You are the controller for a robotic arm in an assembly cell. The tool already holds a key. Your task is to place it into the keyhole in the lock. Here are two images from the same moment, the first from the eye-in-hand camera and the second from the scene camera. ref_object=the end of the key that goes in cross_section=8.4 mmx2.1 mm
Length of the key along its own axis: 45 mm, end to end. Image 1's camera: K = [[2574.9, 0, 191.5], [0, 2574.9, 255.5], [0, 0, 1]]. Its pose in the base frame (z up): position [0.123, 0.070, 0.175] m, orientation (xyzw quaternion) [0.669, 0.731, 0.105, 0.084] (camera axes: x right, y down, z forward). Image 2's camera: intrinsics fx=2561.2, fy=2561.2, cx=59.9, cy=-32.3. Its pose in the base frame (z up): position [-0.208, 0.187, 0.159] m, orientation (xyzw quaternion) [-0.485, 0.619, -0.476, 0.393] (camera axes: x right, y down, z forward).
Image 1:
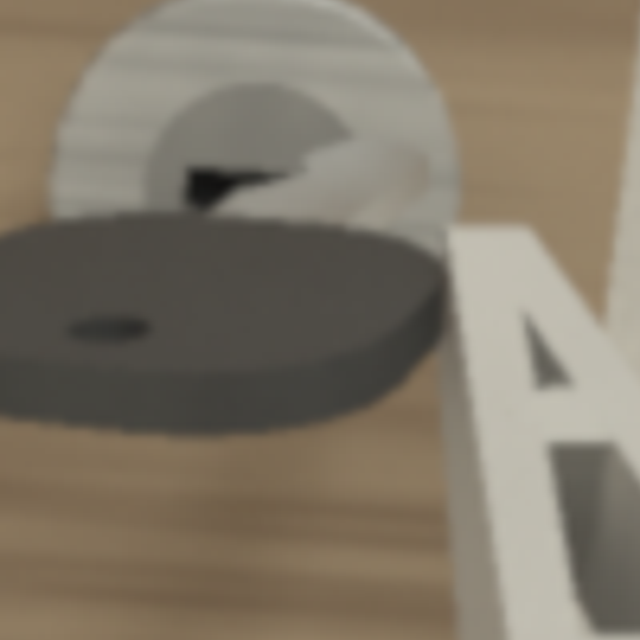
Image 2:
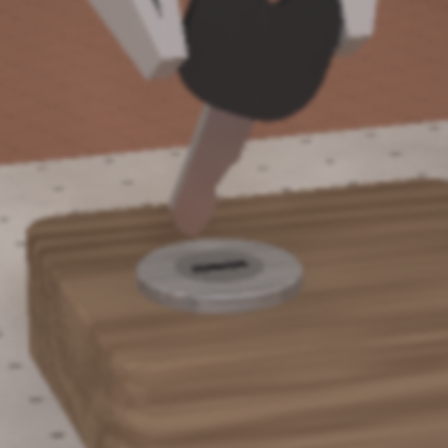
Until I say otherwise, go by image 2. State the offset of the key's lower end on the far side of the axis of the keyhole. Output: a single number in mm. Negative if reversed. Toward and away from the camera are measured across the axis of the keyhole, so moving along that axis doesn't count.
-6.5
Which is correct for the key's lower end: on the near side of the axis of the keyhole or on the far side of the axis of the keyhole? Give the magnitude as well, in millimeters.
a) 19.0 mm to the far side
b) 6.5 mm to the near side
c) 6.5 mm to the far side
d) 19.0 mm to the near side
b
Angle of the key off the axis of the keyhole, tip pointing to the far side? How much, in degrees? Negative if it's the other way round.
-10
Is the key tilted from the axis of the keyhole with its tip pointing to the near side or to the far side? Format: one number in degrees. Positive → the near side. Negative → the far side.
10
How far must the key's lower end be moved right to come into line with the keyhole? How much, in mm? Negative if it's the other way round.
5.1
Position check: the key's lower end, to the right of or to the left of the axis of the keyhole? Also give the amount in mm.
5.1 mm left
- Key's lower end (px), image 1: (378, 155)
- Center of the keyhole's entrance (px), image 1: (255, 192)
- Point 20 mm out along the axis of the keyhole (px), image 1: (270, 277)
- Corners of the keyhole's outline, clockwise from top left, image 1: (185, 165), (328, 175), (324, 218), (182, 208)
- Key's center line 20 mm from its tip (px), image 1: (263, 244)
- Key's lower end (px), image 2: (186, 232)
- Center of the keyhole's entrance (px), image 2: (219, 266)
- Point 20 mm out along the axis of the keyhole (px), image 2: (217, 146)
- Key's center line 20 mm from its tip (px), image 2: (230, 113)
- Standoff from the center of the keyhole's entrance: 8.0 mm
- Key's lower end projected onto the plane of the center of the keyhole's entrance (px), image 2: (186, 281)
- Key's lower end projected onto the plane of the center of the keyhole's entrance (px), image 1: (367, 126)
